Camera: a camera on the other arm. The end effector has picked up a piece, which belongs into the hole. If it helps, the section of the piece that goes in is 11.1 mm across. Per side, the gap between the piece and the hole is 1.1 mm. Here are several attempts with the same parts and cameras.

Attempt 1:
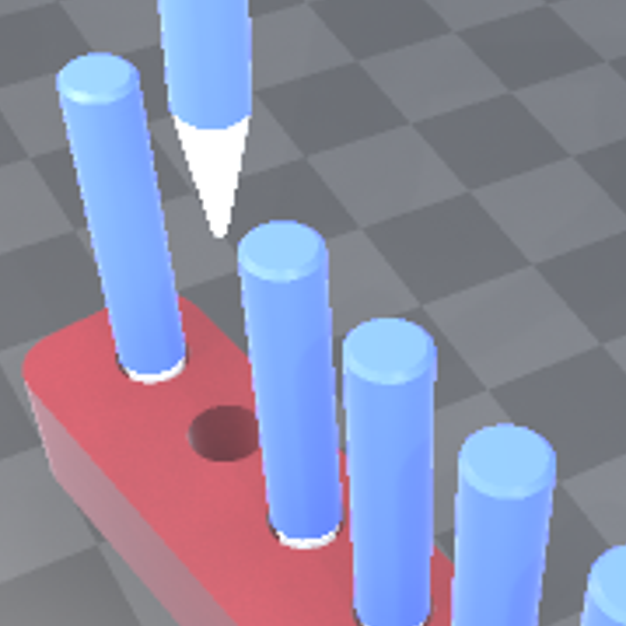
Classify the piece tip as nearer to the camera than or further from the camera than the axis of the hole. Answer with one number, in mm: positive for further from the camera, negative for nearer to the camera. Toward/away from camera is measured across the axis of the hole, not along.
10.1
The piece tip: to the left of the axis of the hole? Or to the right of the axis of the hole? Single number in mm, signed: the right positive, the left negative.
3.5
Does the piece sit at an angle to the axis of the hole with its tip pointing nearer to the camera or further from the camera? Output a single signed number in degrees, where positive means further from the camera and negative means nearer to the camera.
3
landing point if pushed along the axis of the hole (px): (240, 388)
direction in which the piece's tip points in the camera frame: [-0.11, 0.55, 0.83]
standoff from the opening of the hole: 35.6 mm

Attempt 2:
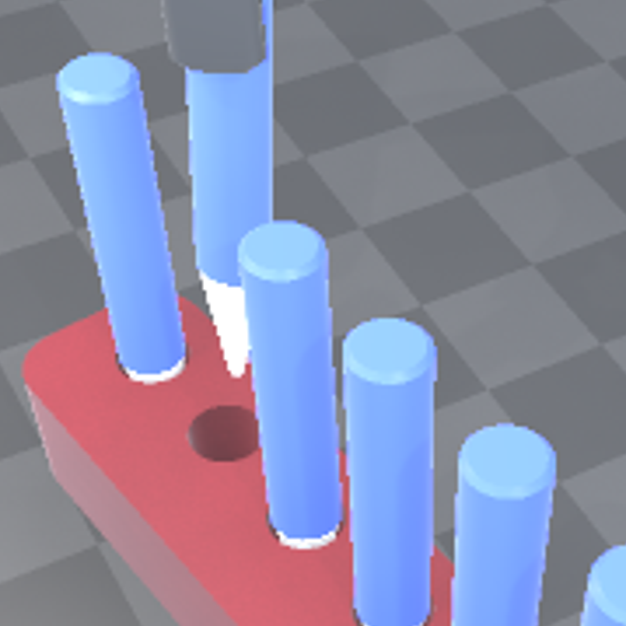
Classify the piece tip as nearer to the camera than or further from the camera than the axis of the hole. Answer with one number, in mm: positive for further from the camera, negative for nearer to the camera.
5.4
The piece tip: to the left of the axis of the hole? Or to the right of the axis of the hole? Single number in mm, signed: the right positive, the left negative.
3.2
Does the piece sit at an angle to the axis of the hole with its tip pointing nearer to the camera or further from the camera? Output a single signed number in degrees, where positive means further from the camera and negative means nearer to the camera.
0
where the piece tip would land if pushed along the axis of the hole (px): (241, 408)
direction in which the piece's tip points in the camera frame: [-0.13, 0.60, 0.79]
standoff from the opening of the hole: 9.0 mm

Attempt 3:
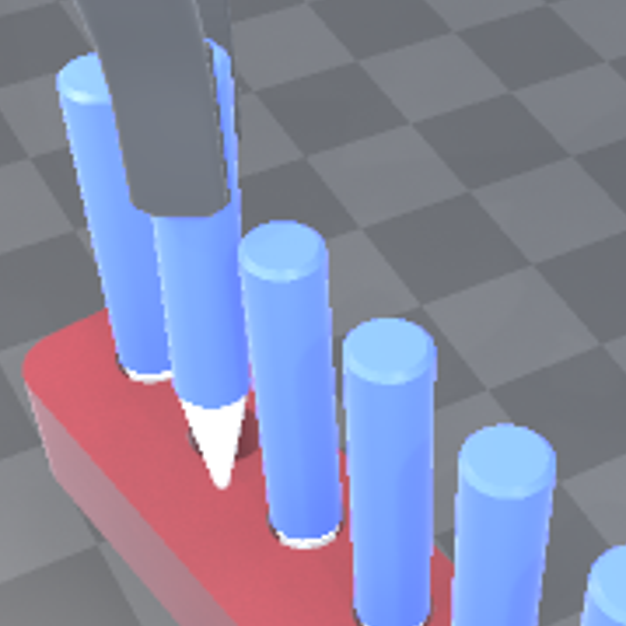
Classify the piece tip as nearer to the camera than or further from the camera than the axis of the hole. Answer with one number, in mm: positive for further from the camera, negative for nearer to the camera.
-11.2
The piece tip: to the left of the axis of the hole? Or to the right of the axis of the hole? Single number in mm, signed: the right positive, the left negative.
-2.1
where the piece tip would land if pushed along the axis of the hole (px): (222, 483)
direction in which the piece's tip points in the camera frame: [-0.10, 0.58, 0.81]
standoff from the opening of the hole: 0.2 mm

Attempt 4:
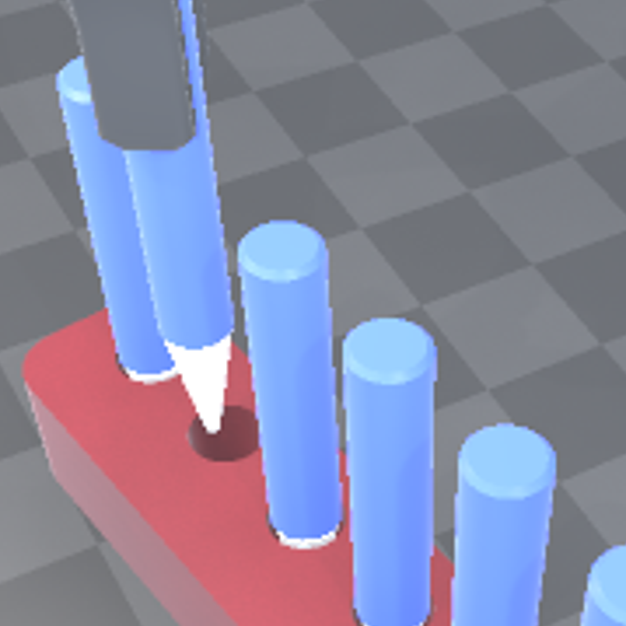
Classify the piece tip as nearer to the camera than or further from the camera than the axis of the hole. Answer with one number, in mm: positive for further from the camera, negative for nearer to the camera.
-0.8
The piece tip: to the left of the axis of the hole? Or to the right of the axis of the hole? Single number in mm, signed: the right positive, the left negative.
-2.1
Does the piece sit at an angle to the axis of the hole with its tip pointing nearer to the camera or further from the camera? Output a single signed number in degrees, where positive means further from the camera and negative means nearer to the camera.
0
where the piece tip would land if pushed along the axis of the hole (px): (214, 438)
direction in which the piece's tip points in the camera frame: [-0.05, 0.58, 0.81]
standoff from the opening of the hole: 2.6 mm

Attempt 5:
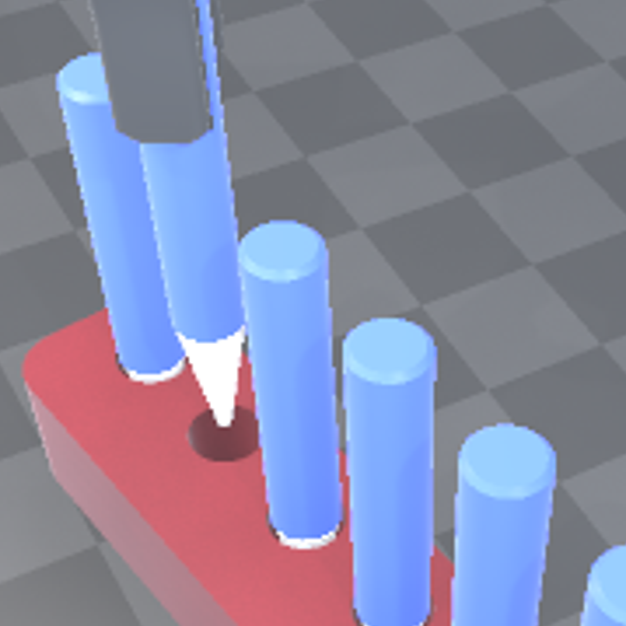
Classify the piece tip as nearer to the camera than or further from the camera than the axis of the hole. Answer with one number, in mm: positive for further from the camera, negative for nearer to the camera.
0.0
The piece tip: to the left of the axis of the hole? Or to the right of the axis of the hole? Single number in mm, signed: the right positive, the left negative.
0.0
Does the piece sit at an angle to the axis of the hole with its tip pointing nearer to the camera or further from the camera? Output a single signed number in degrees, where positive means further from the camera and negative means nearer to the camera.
0
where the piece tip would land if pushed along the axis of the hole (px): (226, 433)
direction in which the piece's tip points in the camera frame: [-0.05, 0.58, 0.81]
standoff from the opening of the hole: 3.0 mm

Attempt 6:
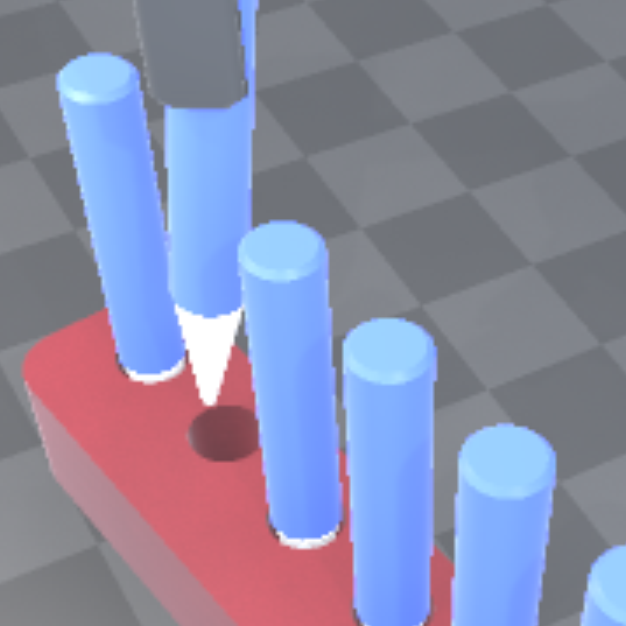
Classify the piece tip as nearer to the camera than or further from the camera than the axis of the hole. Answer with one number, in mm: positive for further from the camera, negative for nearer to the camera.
0.5
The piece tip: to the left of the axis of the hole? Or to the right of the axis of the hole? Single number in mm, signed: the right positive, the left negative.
-2.1
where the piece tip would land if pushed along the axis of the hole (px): (214, 432)
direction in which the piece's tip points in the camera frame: [-0.16, 0.59, 0.79]
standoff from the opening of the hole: 8.0 mm

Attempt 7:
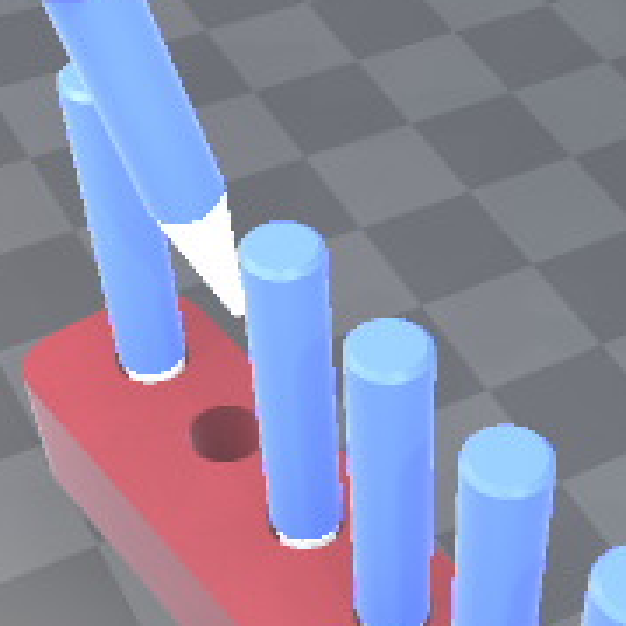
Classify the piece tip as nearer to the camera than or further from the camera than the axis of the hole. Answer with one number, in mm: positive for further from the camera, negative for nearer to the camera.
1.2
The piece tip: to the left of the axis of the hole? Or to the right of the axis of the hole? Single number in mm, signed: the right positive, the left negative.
4.8
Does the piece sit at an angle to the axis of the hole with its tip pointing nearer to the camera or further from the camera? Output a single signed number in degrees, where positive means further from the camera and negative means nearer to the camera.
2
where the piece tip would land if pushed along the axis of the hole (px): (253, 424)
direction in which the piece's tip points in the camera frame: [0.16, 0.52, 0.84]
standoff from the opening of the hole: 26.8 mm

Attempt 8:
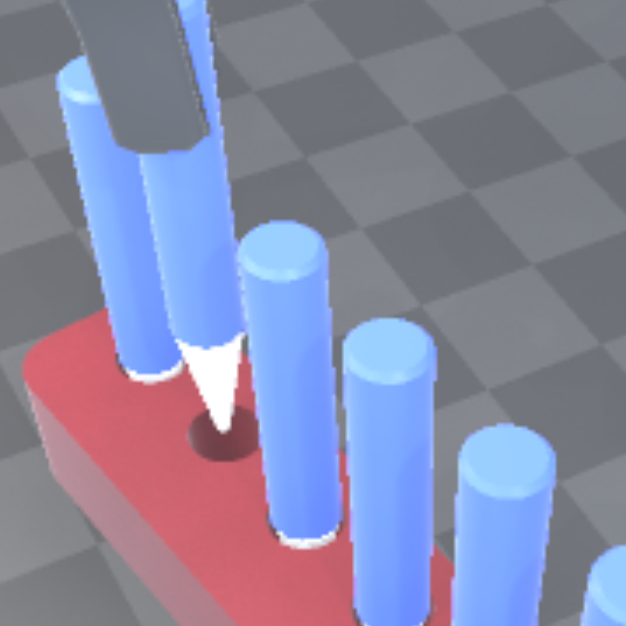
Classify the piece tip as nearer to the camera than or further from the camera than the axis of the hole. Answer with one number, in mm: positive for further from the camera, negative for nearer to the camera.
0.7
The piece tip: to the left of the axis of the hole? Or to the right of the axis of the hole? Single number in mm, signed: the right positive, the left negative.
-0.3
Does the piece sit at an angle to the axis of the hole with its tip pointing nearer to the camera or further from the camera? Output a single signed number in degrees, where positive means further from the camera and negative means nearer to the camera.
0
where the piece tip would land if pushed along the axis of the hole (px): (224, 430)
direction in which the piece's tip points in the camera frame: [-0.05, 0.58, 0.81]
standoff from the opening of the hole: 1.0 mm
